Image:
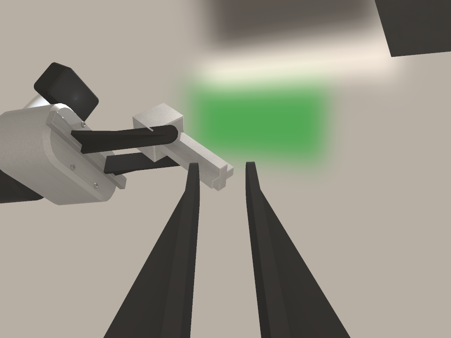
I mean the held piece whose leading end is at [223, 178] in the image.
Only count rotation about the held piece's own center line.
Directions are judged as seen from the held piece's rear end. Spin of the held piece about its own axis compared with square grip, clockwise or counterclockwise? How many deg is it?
counterclockwise, 26°
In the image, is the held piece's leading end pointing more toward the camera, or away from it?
toward
